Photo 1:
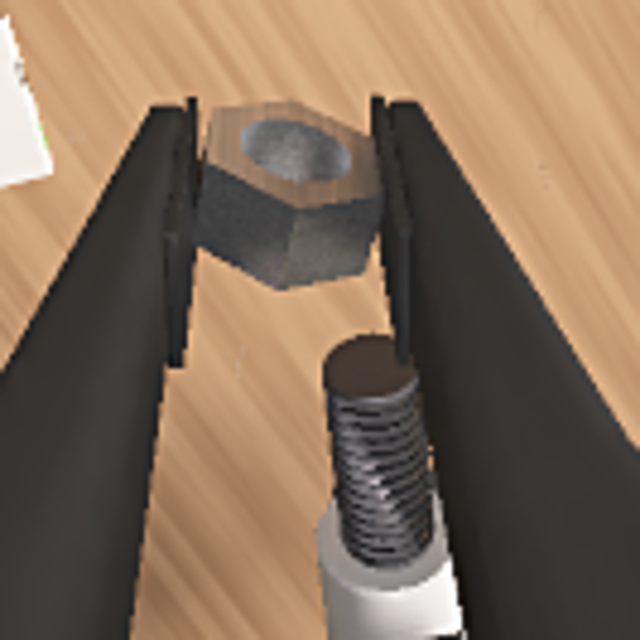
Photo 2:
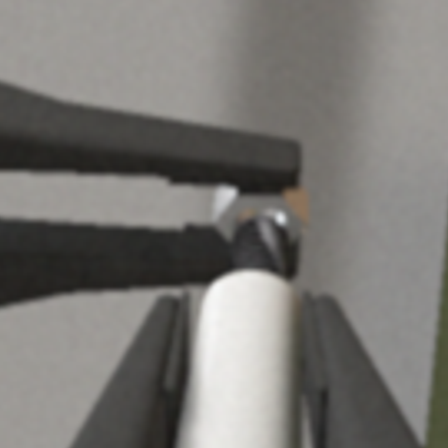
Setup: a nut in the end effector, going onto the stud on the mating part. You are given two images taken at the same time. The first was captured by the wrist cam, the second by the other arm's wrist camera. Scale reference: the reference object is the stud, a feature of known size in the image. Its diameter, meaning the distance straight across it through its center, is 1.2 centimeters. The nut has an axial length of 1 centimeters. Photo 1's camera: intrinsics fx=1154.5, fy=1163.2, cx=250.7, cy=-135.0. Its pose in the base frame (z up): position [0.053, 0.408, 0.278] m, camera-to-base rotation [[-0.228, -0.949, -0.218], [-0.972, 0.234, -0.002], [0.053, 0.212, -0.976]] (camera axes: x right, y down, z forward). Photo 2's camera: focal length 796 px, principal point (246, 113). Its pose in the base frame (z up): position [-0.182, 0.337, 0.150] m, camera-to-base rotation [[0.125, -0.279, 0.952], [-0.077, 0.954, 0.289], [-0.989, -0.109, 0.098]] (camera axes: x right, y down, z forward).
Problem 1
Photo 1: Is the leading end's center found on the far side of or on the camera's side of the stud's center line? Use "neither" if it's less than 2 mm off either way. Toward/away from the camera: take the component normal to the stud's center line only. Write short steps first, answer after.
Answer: Photo 1: leading end at (276, 229), stud at (371, 364)
Photo 2: leading end at (260, 225), stud at (260, 238)
Let g be the gap along the axis, d the offset away from photo 1's camera, and s the offset to the right in photo 1
s ≈ -9.1 mm
In photo 1 it looks 14.4 mm out along the axis: 0.77 g + 0.64 d + 0.03 s = 14.4
In photo 2 it looks -0.4 mm across the axis (right is positive): 1.0 d - 0.06 s = -0.4
Solving: g = 19.8 mm, d = -0.9 mm
Answer: neither
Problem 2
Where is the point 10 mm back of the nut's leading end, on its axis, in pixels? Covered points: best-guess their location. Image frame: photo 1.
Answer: (295, 151)
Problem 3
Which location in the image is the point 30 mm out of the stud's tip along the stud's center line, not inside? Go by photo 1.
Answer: (348, 134)
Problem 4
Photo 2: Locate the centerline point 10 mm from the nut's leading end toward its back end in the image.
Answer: (261, 193)
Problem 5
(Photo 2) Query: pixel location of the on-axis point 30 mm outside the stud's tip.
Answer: (267, 170)
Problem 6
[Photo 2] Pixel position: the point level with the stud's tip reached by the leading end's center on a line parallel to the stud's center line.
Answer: (255, 275)
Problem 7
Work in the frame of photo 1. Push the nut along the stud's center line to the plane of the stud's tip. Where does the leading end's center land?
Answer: (294, 378)
